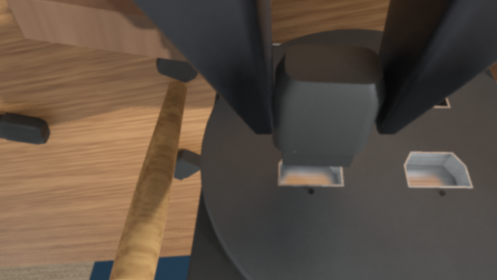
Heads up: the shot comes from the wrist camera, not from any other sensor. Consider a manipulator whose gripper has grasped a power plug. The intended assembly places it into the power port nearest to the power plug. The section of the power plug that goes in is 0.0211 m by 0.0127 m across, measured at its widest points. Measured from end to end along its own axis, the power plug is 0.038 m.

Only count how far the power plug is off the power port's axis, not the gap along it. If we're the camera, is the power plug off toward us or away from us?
toward us

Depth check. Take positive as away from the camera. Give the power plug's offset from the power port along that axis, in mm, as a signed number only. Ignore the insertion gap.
-1.3

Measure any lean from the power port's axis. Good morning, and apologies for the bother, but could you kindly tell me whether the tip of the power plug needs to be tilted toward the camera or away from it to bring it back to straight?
Away

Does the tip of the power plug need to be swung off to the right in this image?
Yes.

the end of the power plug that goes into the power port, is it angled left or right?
left

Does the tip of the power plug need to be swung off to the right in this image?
Yes.
